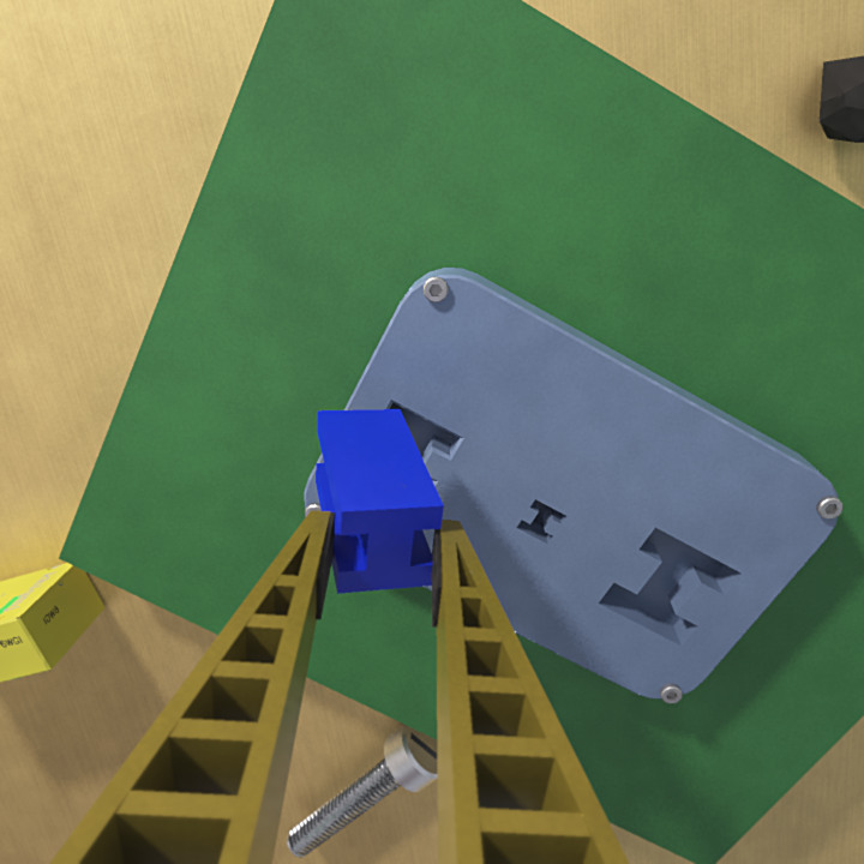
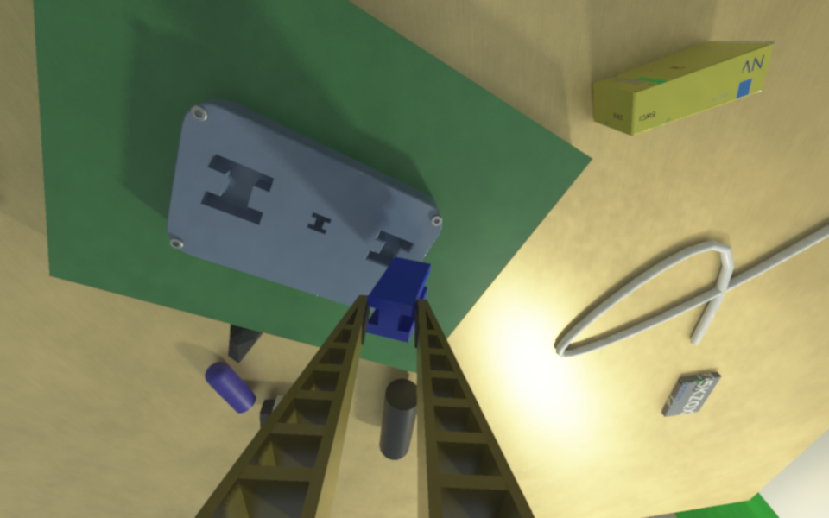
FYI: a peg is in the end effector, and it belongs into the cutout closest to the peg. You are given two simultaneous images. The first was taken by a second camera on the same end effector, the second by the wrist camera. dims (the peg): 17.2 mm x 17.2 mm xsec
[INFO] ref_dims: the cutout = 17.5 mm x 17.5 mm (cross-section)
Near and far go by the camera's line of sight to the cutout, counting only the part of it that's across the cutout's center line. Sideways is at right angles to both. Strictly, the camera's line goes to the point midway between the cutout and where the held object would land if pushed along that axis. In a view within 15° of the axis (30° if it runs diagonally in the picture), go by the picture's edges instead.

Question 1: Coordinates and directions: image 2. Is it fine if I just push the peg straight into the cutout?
Not yet. Tilt the peg's rear end 17.8° to the right and 10.2° away from the viewer, pivoting on its tip. Roll it 22.9° clockwise, as seen from its rear end. Move the peg 9.2 mm to the left and 6.9 mm toward the viewer. Then slide it straight in.
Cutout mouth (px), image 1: (408, 452)
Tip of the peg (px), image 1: (357, 446)
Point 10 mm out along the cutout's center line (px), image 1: (403, 469)
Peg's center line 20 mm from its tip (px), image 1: (373, 498)
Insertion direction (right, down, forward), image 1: [0.08, -0.35, 0.93]
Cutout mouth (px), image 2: (389, 251)
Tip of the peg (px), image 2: (411, 276)
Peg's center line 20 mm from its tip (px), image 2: (399, 297)
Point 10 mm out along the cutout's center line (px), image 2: (390, 262)
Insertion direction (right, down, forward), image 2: [-0.09, -0.56, 0.82]
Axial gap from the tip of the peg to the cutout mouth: 12.9 mm
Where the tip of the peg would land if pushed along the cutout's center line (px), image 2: (409, 260)
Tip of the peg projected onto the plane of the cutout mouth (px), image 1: (366, 425)
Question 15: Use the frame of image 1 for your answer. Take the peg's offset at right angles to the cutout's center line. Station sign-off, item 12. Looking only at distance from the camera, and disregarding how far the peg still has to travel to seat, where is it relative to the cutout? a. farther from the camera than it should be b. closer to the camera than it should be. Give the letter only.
b
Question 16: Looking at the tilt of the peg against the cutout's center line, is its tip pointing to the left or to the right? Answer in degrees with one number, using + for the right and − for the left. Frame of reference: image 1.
-20.4
